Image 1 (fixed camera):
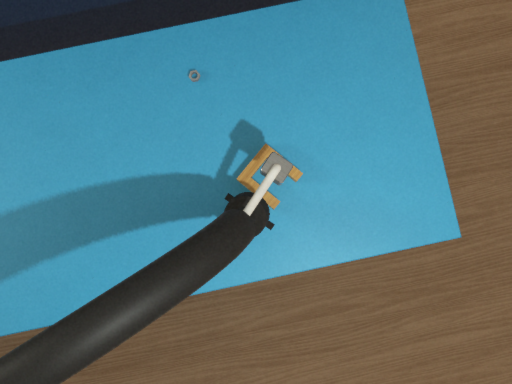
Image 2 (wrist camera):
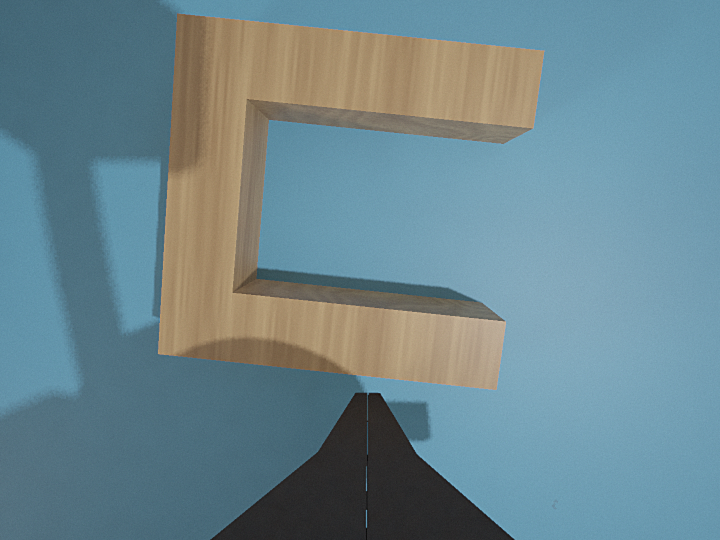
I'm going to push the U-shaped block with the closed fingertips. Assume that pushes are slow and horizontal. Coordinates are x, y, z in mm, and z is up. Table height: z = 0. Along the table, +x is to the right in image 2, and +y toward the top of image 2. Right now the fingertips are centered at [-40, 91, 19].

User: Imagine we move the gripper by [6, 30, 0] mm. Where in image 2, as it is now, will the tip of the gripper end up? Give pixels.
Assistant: [388, 307]

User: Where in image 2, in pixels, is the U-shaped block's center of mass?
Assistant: [318, 206]

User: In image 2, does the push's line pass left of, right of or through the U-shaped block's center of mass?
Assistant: Right of it

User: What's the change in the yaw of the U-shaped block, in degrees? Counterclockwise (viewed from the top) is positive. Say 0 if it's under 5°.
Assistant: 12

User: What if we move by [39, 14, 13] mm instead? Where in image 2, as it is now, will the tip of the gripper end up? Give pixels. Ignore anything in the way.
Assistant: [521, 375]
